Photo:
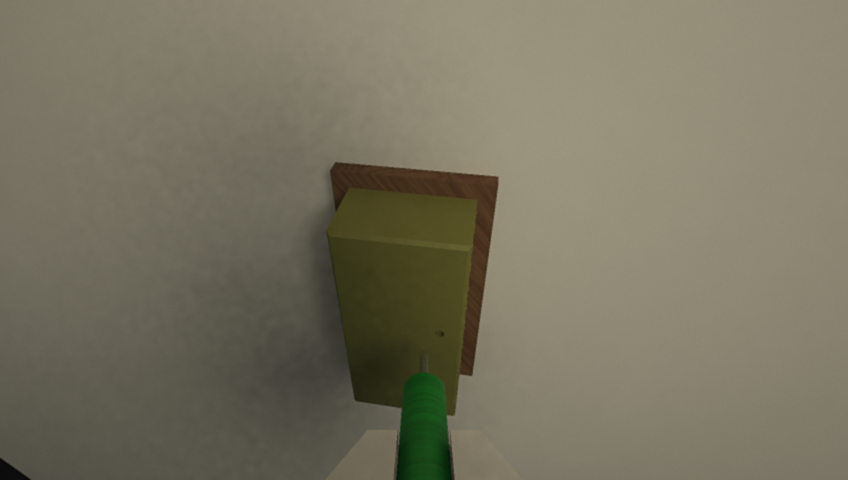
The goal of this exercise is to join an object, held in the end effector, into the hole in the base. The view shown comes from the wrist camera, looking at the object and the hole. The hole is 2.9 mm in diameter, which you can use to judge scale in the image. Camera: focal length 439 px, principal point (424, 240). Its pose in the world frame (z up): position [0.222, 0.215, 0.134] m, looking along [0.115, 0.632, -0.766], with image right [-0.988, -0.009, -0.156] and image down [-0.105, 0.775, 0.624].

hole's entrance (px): (439, 333)
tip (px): (424, 349)
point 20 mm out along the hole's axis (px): (430, 391)
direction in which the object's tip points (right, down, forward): [0.00, -0.26, 0.97]
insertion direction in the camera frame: [0.16, -0.62, 0.77]
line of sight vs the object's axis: 29°
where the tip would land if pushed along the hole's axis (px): (427, 331)
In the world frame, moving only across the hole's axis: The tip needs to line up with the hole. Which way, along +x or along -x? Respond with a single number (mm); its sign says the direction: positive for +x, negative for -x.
-3.8
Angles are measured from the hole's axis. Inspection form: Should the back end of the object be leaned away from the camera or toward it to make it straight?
The back end should be leaned 25° away from the camera.
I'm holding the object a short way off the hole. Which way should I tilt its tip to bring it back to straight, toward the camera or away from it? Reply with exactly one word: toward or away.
toward
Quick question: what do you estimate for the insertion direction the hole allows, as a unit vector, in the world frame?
[0.00, 0.00, -1.00]
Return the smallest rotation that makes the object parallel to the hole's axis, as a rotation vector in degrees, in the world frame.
[-24, 8, 0]
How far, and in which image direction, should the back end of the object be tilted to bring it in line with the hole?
6° to the left
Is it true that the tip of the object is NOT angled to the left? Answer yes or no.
no
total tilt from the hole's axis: 26°
